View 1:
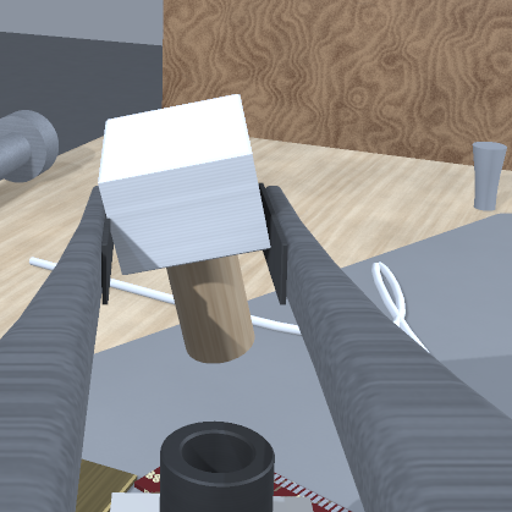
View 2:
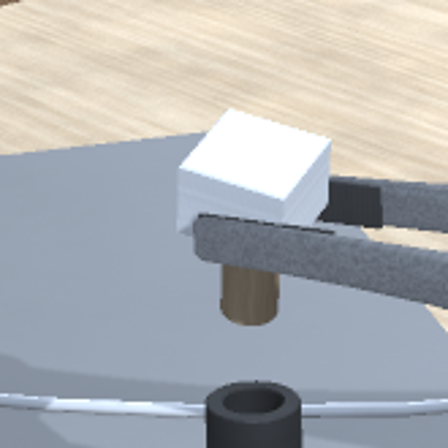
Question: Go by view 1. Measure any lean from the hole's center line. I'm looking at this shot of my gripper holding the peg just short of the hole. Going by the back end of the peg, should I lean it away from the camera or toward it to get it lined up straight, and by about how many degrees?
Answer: Away from the camera, 11°

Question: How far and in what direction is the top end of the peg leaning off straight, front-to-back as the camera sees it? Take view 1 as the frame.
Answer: 11° toward the camera

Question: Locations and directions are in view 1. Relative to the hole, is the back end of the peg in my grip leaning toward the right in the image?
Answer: No
